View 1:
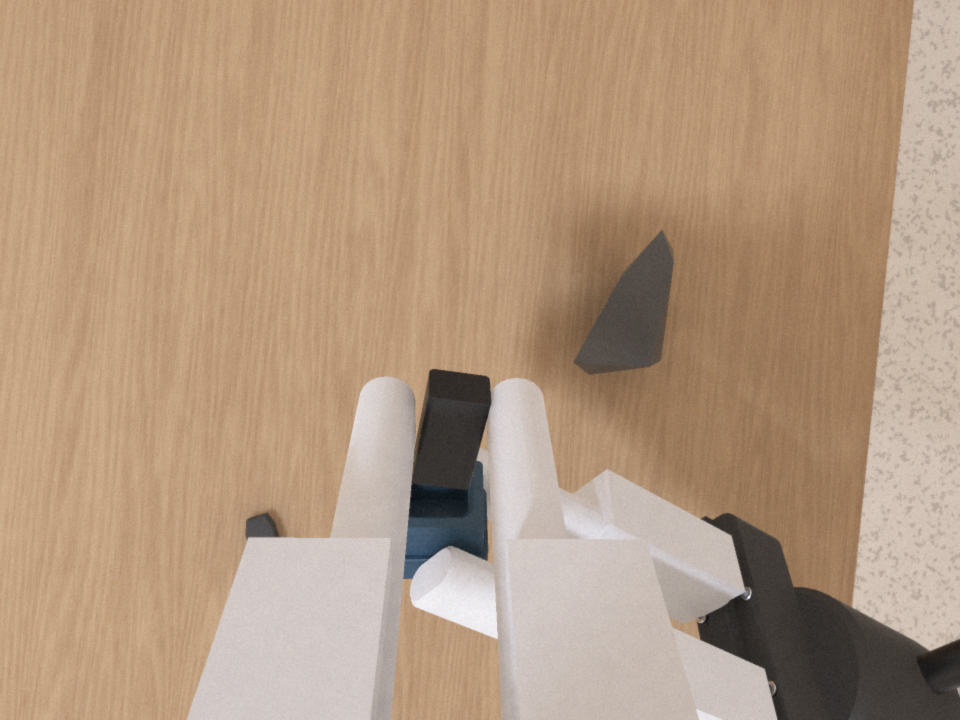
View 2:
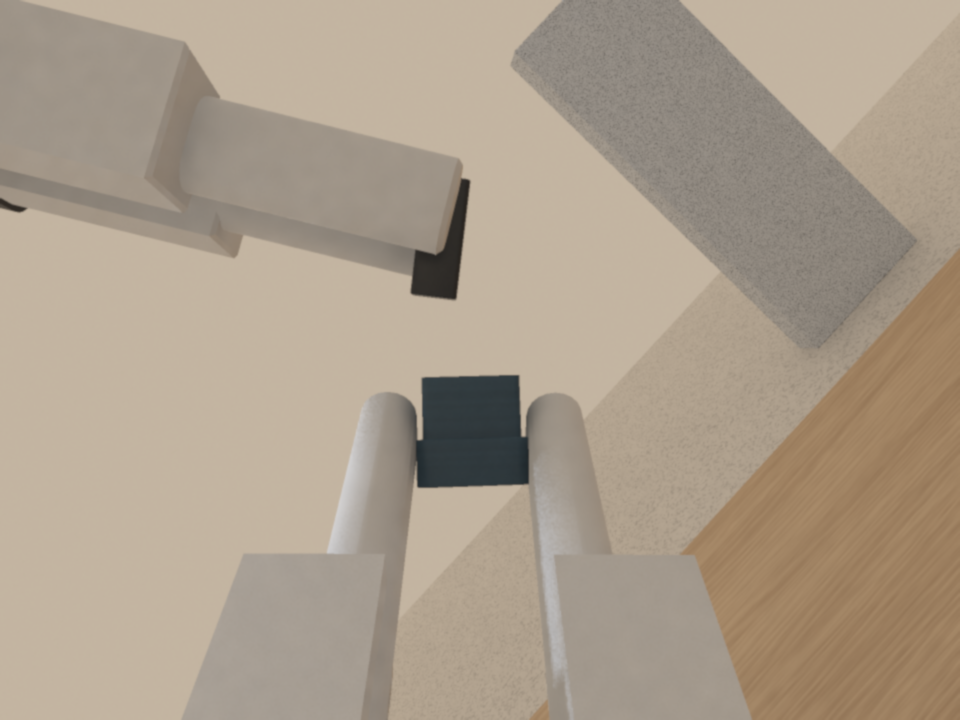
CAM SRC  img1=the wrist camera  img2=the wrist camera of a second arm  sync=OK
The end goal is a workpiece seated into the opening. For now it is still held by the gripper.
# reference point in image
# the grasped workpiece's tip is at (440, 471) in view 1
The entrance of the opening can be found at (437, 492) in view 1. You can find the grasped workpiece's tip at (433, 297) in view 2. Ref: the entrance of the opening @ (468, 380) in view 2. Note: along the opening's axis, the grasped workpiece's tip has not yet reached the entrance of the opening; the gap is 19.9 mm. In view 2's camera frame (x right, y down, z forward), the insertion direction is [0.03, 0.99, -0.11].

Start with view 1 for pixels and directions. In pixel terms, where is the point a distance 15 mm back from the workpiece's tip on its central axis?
(450, 426)
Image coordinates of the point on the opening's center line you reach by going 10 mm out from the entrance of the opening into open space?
(436, 470)
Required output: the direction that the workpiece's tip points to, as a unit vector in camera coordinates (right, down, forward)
[-0.19, 0.79, 0.59]
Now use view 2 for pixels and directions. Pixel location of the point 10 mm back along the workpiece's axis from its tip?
(438, 255)
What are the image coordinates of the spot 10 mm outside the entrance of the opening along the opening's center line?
(467, 338)
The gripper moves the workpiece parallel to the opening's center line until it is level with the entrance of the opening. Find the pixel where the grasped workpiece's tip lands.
(435, 381)
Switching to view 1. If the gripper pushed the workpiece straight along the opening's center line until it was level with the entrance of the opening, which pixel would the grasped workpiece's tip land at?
(441, 516)
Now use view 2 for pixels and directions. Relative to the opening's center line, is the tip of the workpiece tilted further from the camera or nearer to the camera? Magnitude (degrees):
9° further
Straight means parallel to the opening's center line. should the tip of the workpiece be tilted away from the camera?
no
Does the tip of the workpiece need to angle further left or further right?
Further right
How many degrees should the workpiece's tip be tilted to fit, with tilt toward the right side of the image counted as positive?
8°
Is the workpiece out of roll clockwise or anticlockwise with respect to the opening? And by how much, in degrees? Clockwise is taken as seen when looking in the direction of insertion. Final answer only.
1° clockwise
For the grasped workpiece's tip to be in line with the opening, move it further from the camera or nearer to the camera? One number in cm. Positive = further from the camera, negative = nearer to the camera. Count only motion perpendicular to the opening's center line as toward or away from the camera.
0.1
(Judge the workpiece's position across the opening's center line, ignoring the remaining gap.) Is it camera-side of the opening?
Yes.
